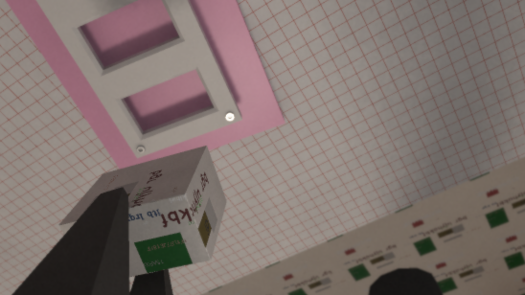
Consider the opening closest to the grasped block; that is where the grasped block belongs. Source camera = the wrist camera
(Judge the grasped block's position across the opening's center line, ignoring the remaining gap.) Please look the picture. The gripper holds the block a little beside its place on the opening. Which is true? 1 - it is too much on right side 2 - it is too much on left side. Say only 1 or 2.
1

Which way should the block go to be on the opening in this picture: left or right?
left

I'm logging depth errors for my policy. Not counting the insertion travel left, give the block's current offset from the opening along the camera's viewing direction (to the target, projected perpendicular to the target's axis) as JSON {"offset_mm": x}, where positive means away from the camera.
{"offset_mm": -15}

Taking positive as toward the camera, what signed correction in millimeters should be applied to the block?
-15 mm

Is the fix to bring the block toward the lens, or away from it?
Away from the lens, 15 mm.

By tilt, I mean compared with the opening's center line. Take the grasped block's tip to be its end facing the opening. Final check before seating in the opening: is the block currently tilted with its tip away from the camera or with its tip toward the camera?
It is tilted with its tip 12° away from the camera.

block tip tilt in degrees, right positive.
11

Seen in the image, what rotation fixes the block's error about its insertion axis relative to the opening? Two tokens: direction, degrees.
anticlockwise 3

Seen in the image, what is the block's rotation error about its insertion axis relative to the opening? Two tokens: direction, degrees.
clockwise 3

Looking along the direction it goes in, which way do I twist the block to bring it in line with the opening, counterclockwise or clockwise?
Twist it 3° counterclockwise.
